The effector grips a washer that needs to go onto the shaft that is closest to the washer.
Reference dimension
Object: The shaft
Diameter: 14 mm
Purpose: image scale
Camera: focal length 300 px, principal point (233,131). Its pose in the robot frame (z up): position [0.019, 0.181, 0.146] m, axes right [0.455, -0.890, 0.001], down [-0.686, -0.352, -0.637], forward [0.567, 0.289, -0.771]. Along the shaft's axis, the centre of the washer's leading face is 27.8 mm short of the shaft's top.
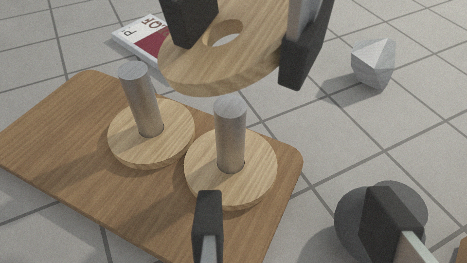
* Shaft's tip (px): (230,106)
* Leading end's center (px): (228,46)
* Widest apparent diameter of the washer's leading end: 143 px
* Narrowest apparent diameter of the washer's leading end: 77 px
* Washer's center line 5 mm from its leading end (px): (223,34)
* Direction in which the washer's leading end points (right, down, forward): [0.34, 0.61, 0.72]
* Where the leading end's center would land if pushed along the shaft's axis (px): (229,103)
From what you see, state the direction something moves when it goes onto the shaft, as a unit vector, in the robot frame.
[0.00, 0.00, -1.00]
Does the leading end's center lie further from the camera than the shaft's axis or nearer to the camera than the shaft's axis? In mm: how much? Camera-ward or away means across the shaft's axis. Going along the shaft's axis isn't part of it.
1.6 mm further
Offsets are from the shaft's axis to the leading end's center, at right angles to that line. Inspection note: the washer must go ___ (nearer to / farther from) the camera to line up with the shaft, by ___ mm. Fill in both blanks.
Nearer to, 1.6 mm
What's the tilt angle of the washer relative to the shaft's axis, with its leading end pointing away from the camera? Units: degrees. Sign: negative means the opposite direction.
-1
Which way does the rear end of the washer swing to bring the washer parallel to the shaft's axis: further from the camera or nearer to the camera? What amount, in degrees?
1 deg nearer
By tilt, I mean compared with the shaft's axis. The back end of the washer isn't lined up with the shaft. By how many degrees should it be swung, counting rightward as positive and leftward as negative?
+20°
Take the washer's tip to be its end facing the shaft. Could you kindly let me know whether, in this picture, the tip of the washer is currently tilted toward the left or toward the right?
The tip is tilted toward the right.
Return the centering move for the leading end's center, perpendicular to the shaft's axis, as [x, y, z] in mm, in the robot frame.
[-1.3, -1.0, 0.0]
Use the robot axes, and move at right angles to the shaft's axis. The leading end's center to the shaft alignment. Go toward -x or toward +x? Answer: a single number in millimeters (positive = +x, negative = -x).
-1.3
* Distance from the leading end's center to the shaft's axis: 1.6 mm
